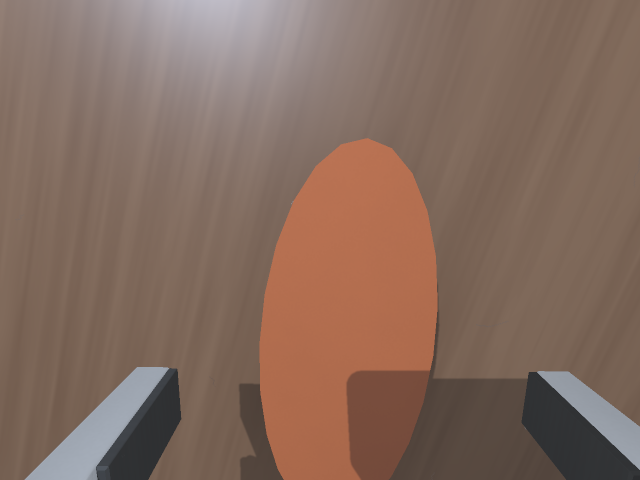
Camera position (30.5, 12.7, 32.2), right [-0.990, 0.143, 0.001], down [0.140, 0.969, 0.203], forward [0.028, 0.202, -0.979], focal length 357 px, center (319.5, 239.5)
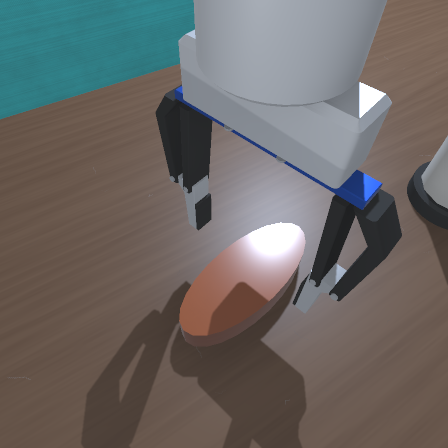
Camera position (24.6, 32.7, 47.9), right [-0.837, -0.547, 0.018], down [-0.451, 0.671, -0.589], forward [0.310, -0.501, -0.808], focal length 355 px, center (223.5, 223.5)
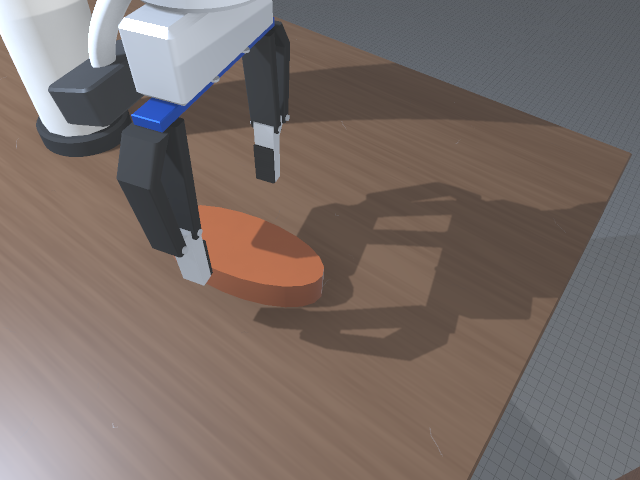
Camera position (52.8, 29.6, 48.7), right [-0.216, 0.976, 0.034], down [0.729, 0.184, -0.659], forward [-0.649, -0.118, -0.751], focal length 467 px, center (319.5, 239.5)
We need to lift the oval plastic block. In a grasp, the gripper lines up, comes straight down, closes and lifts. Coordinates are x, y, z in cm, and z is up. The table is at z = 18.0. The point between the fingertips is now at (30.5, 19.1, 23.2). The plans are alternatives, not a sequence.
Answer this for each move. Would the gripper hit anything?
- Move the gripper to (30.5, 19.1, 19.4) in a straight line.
No.
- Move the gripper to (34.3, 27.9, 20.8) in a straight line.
No.
